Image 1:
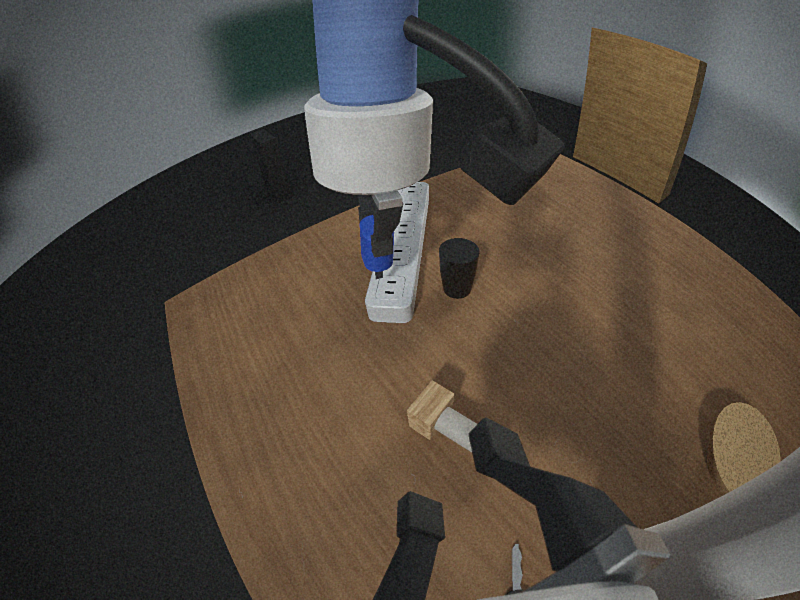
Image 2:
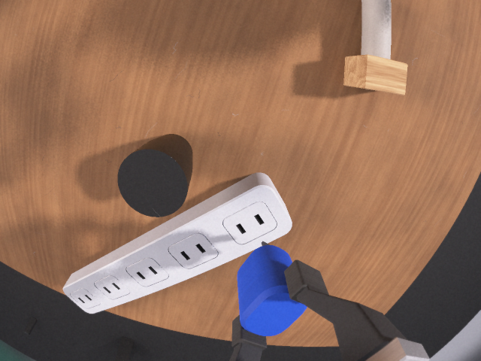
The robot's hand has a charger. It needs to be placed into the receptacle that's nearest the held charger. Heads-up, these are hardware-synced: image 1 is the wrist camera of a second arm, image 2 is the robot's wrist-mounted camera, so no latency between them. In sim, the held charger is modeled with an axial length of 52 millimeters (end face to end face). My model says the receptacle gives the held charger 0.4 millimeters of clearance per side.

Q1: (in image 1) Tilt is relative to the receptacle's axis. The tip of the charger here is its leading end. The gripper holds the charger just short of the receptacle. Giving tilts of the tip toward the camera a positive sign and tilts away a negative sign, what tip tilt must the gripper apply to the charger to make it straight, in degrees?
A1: +7°
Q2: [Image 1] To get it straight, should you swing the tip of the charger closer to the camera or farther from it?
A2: closer
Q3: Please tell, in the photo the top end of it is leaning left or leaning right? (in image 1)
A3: right
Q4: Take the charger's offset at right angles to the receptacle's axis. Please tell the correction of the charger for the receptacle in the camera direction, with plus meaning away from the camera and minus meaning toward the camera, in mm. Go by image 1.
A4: -3.0 mm
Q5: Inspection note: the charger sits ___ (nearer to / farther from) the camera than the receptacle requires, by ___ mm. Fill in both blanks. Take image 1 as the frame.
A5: Farther from, 3.0 mm
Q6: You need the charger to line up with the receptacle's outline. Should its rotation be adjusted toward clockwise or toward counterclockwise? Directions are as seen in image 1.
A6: It should be adjusted toward clockwise.
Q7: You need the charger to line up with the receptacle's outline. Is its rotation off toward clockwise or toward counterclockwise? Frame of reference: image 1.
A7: It's off toward counterclockwise.
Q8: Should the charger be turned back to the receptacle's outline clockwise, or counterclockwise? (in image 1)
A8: clockwise
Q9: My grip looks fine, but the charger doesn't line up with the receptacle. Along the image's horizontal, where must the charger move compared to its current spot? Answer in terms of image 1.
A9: To the right of it.
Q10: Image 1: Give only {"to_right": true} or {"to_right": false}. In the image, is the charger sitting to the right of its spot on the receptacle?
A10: {"to_right": false}
